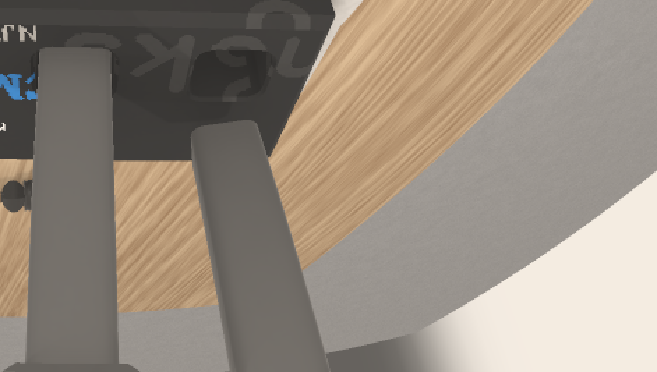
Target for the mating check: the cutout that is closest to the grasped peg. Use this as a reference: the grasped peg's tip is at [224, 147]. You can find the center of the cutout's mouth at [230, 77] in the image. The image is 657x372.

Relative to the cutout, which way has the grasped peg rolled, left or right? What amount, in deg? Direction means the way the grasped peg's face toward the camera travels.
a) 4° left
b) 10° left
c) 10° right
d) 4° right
b
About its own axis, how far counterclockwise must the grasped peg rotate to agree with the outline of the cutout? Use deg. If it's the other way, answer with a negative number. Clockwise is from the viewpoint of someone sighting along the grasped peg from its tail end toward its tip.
-10
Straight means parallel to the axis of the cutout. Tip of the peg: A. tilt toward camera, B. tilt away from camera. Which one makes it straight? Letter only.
A
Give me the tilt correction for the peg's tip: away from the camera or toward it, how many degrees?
Toward the camera, 15°
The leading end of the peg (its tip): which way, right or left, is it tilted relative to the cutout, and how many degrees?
Left, 5°
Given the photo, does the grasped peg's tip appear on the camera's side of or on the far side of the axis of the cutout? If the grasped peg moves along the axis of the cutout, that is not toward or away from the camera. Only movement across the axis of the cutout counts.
Far side
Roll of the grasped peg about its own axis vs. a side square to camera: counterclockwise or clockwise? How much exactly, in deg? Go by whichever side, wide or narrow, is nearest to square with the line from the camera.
Clockwise, 9°
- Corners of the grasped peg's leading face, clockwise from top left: [190, 127], [257, 117], [256, 165], [193, 175]
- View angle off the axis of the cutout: 54°
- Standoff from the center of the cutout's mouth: 5.6 mm
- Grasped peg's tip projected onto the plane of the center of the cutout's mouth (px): [219, 108]
